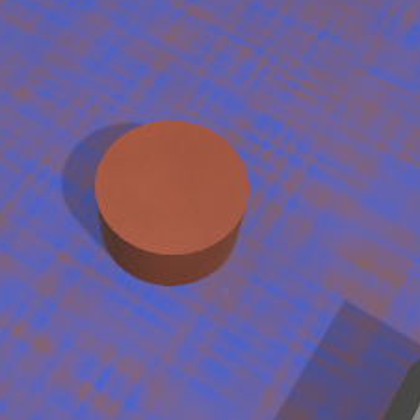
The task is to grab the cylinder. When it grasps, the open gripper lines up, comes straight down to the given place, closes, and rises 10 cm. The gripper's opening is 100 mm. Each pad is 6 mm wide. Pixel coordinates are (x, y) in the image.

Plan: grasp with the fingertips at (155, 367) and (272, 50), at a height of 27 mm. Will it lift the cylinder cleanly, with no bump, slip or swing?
No
